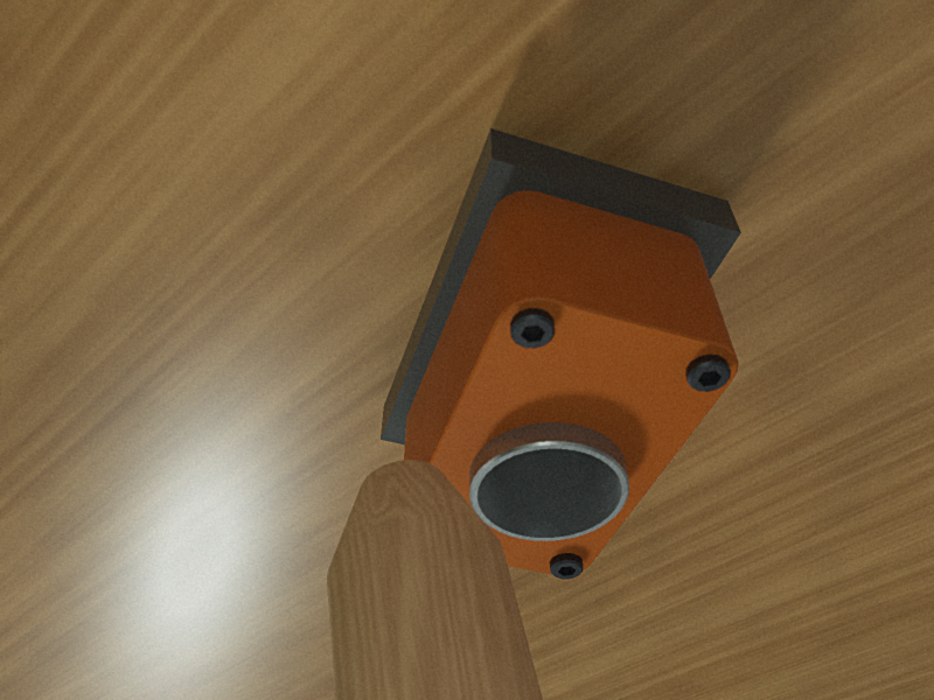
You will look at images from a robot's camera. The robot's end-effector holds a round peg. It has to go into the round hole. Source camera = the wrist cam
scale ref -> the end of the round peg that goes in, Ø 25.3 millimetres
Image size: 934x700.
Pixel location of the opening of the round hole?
(549, 495)
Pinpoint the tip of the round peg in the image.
(403, 489)
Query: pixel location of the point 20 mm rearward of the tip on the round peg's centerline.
(421, 601)
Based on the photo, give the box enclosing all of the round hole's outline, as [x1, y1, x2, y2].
[477, 448, 621, 537]
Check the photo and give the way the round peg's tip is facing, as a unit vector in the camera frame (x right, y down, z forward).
[-0.18, -0.64, 0.74]
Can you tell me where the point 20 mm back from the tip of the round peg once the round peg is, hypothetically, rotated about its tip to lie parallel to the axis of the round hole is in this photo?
(395, 605)
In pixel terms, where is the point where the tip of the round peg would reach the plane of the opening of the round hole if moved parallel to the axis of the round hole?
(407, 431)
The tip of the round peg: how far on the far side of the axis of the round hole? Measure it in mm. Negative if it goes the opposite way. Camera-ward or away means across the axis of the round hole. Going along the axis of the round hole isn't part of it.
-17.9
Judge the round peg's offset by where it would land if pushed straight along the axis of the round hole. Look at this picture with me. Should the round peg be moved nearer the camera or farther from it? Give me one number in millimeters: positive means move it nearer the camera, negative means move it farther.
-17.9 mm
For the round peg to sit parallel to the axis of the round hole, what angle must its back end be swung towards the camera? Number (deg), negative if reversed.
-1.5
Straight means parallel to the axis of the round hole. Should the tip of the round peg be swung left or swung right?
It should be swung right.
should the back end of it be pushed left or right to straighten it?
left
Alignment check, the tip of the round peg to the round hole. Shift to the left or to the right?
right
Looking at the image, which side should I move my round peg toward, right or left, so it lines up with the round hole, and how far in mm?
Right, 24.3 mm
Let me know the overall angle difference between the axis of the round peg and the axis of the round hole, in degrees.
10.7 deg
